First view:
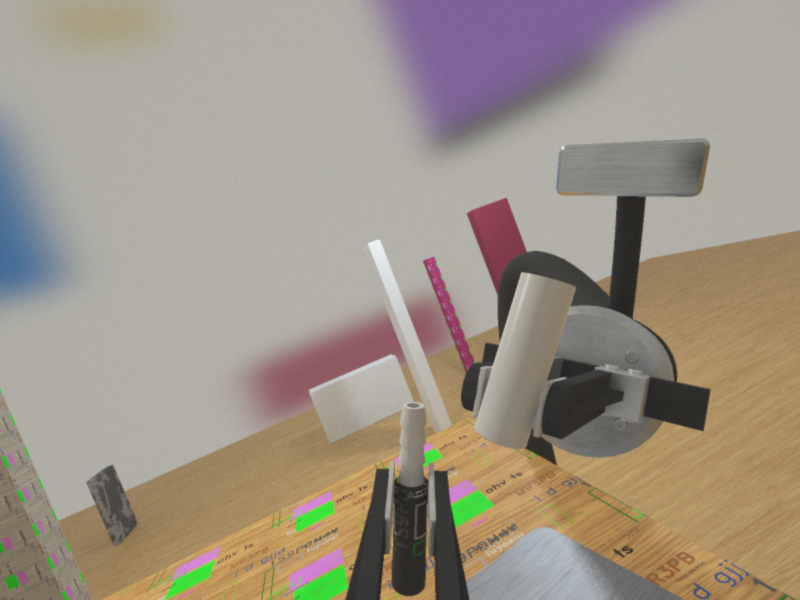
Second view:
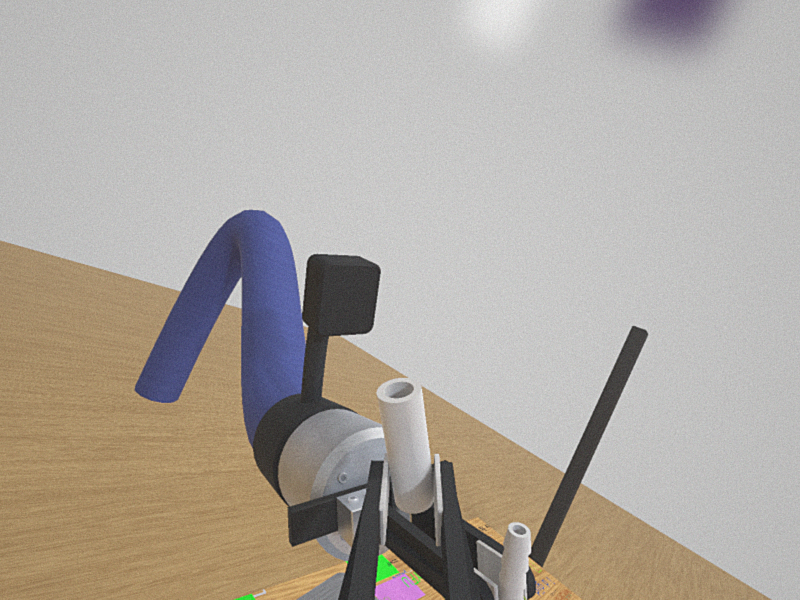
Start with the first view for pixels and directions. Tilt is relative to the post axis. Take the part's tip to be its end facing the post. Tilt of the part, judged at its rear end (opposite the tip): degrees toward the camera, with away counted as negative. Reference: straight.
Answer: -4°
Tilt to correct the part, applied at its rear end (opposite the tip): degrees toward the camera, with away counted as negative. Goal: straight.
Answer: 4°
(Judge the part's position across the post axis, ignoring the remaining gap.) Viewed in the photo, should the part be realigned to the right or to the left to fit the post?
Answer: Left
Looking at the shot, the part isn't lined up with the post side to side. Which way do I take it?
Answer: Left
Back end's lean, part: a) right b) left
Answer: a
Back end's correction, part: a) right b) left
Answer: b
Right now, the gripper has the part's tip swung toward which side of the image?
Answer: Left
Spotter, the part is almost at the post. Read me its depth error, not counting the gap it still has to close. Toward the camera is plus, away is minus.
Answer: +22.7 mm
